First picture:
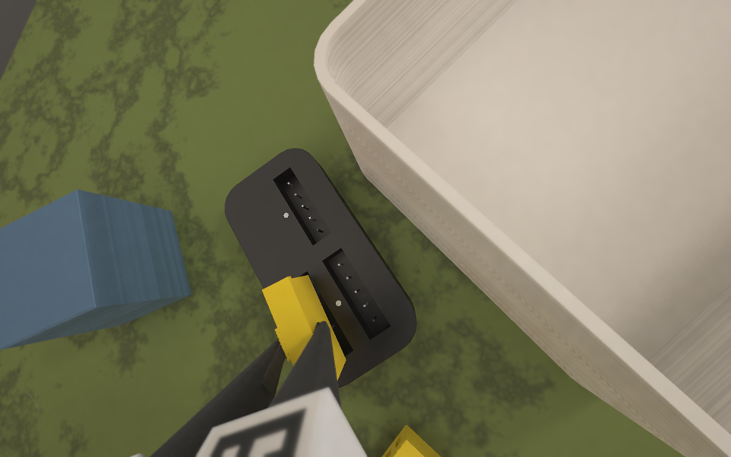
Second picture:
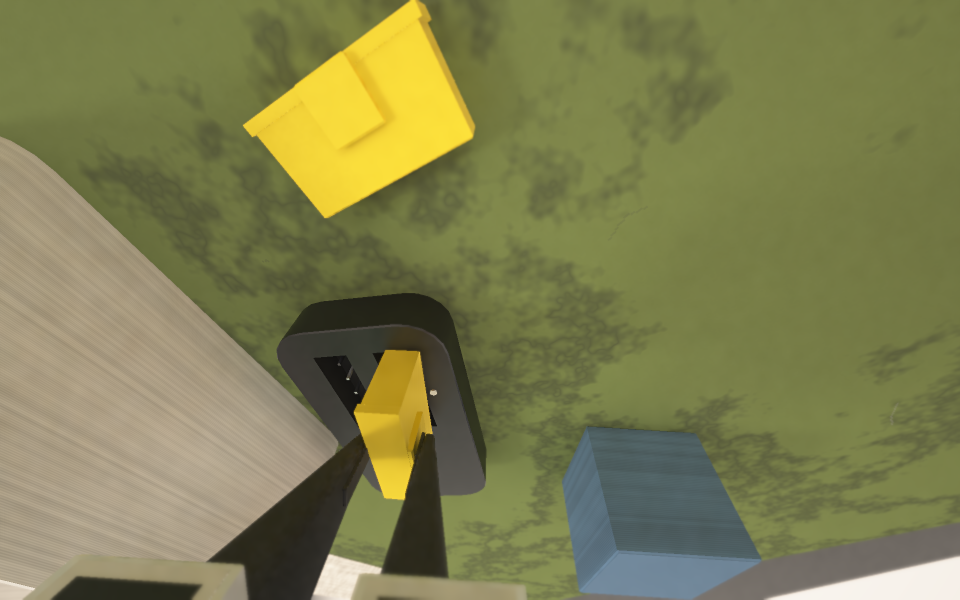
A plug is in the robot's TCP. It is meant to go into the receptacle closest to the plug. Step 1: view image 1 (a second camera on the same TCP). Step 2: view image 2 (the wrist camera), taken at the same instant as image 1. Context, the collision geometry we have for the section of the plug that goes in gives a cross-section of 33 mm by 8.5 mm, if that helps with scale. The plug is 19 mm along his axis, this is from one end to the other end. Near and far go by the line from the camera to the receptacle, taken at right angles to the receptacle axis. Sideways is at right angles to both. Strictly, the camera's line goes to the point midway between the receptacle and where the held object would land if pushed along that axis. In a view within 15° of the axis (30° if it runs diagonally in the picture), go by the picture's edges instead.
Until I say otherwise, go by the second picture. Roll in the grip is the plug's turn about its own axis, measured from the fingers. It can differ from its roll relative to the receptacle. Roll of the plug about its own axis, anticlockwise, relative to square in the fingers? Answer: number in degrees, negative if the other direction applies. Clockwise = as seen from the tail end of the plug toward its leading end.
5
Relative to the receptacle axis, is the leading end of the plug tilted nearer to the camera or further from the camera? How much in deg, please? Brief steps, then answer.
If it were straight, the plug would be seen about 55° from end-on
It's seen about 52° from end-on
Its tail end leans 55 - 52 = 3° nearer to the camera, so its leading end points further from the camera
So: Further, 3 degrees
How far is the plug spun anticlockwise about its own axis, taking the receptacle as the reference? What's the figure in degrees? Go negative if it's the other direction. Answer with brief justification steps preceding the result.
Across its leading end, its midline runs from (396, 393) to (426, 395)
Matched to the receptacle, that would run from (396, 395) to (426, 394)
So it's rolled about 7° clockwise
So: -7
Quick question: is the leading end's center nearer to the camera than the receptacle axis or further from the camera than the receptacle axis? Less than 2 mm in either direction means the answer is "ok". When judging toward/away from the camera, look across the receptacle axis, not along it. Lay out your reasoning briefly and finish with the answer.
The second picture: leading end at (411, 394), receptacle at (408, 393)
The first picture: leading end at (316, 321), receptacle at (319, 315)
Let g be the gap along the axis, d the offset away from the second picture's camera, and s the offset to the right in the second picture
s ≈ 1.0 mm
In the second picture it looks 0.1 mm out along the axis: 0.82 g + 0.58 d = 0.1
In the first picture it looks 1.1 mm across the axis (down is positive): -0.94 d - 0.34 s = 1.1
Solving: g = 1.2 mm, d = -1.5 mm
So: ok
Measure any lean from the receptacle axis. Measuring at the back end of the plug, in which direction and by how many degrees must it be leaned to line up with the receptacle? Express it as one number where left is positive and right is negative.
-3°
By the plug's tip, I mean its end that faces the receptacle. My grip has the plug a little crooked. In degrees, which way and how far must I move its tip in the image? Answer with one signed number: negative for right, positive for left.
3°
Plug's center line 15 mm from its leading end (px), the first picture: (302, 333)
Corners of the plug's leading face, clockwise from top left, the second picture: (386, 348), (419, 350), (432, 432), (404, 430)
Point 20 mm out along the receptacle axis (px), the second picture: (390, 465)
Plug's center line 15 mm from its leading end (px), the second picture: (395, 445)
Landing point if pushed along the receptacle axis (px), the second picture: (412, 390)
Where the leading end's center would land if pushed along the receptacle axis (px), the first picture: (317, 320)
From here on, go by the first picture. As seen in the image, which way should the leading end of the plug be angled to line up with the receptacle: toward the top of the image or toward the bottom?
bottom
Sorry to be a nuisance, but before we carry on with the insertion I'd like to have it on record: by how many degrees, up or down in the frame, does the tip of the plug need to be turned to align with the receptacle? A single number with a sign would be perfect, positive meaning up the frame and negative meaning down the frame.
-4°
